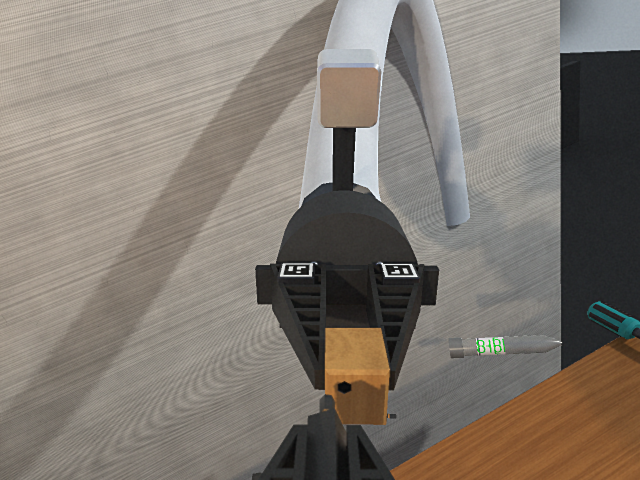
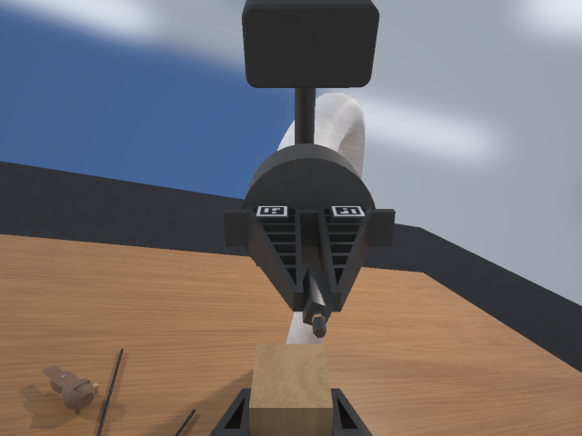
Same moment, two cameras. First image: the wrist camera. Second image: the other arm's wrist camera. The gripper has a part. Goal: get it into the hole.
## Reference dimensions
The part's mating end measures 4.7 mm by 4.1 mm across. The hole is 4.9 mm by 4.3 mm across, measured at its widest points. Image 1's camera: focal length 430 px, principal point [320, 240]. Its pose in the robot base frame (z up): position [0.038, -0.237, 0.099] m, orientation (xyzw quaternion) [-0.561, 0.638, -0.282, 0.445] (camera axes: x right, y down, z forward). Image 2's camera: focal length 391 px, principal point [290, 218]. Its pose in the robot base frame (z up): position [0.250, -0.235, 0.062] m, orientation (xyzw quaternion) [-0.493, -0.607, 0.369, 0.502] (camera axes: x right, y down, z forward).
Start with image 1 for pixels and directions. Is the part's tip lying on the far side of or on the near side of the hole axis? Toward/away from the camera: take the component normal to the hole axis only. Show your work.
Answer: Image 1: tip at [327, 399], hole at [344, 387]
Image 2: tip at [320, 333], hole at [304, 357]
Let g be the gap along the axis, d the offset away from image 1's camera, and s the offset to the right in image 1
s ≈ -5.5 mm
In image 1 it looks 3.2 mm out along the axis: 0.64 g + 0.77 d + 0.02 s = 3.2
In image 2 it looks 7.3 mm out along the axis: 0.64 g - 0.76 d + 0.06 s = 7.3
Solving: g = 8.6 mm, d = -2.8 mm
=> Near side

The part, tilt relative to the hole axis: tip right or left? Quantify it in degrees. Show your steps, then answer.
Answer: Tip at [327, 399]
20 mm back along its center line: [327, 452]
If it were straight, that would be at [327, 452]
The difference has a component of 0.0 px left
At about 3.81 px/mm, that's 0.0 / 3.81 = 0.0 mm
Its back end leans asin(0.0 / 20) = 0° that way
=> 0 degrees

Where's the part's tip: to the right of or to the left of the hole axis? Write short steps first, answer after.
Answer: Tip at [327, 399], hole at [344, 387]
Gap along the axis ≈ 8.6 mm
Pushed straight in, it lands at [327, 380]
Its miss has a component of 16.9 px left
Scale that way ≈ 3.07 px/mm
Offset = 16.9 / 3.07 = 5.5 mm
=> Left

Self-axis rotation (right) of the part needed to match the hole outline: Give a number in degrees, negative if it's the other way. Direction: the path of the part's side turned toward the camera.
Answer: 21

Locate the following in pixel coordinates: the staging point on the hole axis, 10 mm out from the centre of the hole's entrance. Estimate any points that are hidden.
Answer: [345, 409]

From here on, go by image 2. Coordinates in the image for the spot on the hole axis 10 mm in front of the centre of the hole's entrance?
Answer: [303, 337]

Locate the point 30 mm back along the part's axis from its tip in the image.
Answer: [314, 287]

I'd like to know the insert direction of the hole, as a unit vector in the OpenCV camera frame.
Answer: [0.00, 0.35, -0.94]

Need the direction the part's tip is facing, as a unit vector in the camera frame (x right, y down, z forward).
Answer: [0.00, 0.35, -0.94]

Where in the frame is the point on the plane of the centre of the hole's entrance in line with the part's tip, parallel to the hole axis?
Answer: [321, 350]
